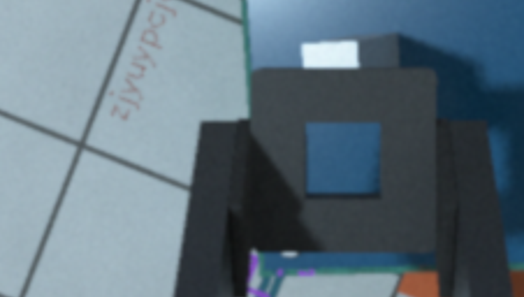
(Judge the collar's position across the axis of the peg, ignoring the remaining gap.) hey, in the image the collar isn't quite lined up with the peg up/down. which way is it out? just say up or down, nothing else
down
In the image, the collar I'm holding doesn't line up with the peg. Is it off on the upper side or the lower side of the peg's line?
lower
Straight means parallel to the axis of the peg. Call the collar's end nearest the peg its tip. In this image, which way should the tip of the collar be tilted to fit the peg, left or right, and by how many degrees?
Right, 9 degrees
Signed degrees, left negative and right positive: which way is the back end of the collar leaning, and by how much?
+9°
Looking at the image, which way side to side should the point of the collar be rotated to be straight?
Right
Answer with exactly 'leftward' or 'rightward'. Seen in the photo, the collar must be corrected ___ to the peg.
leftward
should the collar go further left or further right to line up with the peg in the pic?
further left
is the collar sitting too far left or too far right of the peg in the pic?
too far right
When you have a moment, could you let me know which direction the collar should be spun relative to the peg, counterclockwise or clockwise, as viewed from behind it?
Counterclockwise
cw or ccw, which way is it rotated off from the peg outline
cw
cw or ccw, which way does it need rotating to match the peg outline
ccw
